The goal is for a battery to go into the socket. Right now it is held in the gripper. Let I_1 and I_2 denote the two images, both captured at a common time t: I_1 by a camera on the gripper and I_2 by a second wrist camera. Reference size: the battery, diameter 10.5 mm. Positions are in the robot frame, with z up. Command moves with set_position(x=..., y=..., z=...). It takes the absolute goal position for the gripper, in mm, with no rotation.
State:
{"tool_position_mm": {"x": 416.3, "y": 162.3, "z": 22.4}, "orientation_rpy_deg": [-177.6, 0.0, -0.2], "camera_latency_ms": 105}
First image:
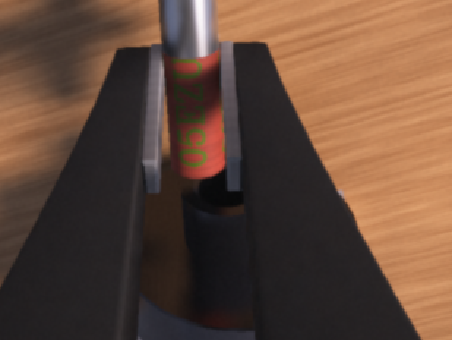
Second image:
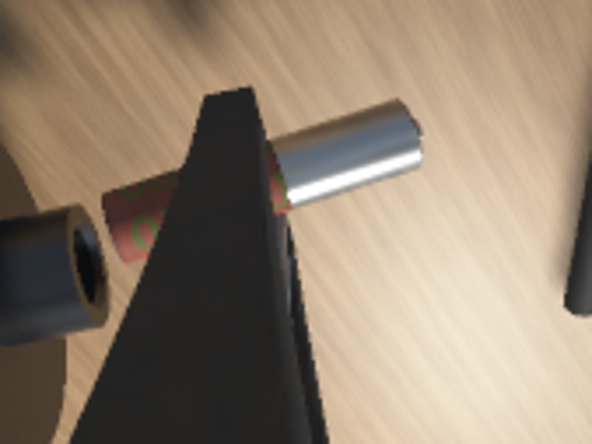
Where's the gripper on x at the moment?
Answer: 416.3 mm
